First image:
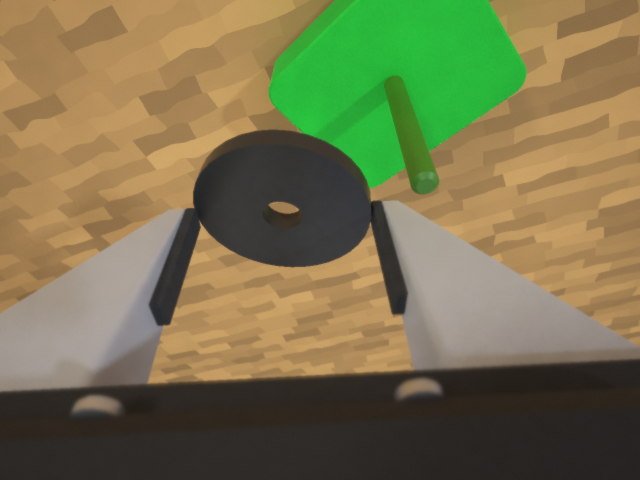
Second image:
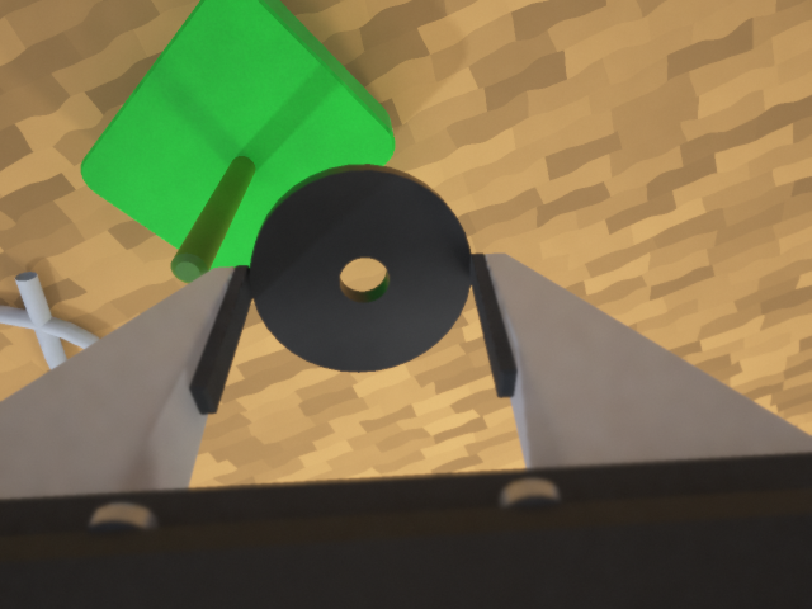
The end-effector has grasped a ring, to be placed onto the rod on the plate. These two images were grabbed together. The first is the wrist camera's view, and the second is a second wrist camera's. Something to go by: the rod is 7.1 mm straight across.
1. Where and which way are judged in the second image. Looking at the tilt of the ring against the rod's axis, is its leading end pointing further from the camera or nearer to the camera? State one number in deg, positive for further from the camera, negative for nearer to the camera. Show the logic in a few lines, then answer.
Leading end at (362, 269)
10 mm back along its center line: (366, 292)
If it were straight, that would be at (363, 298)
The difference has a component of 6.1 px nearer to the camera
At about 4.82 px/mm, that's 6.1 / 4.82 = 1.3 mm
Its back end leans asin(1.3 / 10) = 7° that way, so its leading end points further from the camera
=> 7
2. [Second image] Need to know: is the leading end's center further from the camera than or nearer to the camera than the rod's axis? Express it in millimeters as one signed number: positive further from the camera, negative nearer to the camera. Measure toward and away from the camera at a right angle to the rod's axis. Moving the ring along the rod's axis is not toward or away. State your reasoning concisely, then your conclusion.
The second image: leading end at (362, 269), rod at (187, 272)
The first image: leading end at (285, 200), rod at (425, 186)
Let g be the gap along the axis, d the offset away from the second image's camera, and s the offset to the right in the second image
s ≈ 32.0 mm
In the second image it looks -14.4 mm out along the axis: 0.57 g + 0.79 d - 0.21 s = -14.4
In the first image it looks -7.1 mm out along the axis: 0.63 g - 0.56 d - 0.54 s = -7.1
Solving: g = 4.6 mm, d = -13.0 mm
=> -13.0
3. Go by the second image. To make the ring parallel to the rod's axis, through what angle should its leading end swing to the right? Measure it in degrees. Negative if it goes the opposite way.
1
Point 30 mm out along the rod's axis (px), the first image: (455, 279)
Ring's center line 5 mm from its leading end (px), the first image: (282, 215)
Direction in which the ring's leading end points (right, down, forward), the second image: [-0.15, -0.44, 0.89]
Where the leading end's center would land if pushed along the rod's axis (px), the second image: (362, 258)
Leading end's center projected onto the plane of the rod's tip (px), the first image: (286, 188)
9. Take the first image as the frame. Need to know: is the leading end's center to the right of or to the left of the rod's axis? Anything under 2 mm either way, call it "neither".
Left
